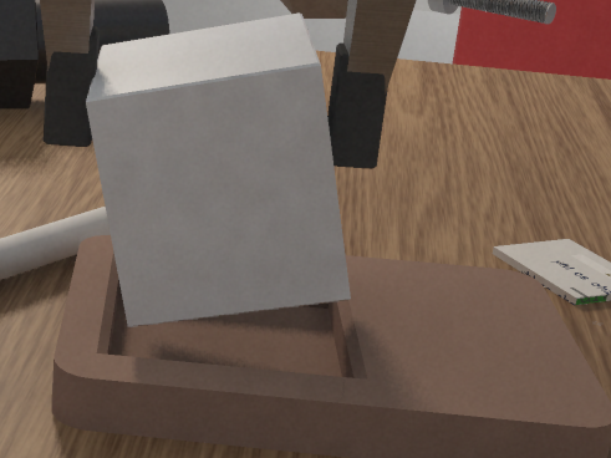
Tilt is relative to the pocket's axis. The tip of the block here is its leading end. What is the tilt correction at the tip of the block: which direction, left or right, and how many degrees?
Left, 14°

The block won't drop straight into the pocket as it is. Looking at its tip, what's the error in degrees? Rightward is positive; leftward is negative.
+14°

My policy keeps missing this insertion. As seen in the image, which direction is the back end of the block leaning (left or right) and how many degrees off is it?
Left, 14 degrees
